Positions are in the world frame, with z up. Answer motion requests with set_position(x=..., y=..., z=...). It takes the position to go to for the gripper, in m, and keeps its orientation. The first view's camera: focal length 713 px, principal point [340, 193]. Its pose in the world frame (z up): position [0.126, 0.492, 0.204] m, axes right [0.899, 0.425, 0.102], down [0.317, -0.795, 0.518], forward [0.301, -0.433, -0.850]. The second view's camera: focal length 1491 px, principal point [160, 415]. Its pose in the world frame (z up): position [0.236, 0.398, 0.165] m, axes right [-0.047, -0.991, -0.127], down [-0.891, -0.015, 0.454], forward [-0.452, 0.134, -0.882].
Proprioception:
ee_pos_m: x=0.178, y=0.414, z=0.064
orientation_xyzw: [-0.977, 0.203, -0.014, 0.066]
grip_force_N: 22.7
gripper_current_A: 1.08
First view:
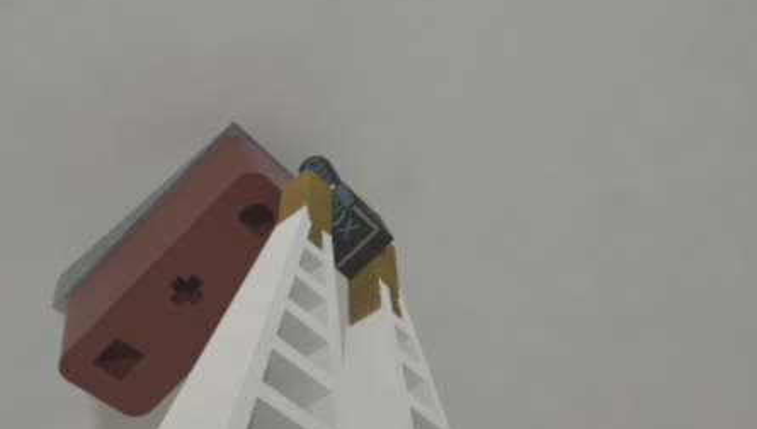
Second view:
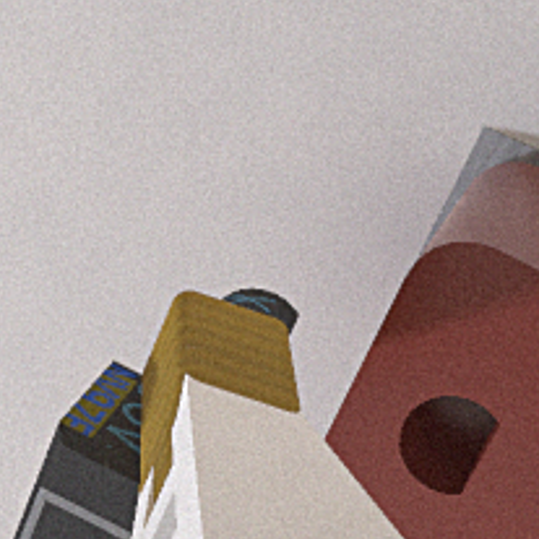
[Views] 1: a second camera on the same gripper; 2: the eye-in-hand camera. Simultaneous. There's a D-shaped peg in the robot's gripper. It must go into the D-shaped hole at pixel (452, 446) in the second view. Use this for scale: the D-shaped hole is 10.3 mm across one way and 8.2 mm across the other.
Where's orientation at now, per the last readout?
[-0.977, 0.203, -0.014, 0.066]
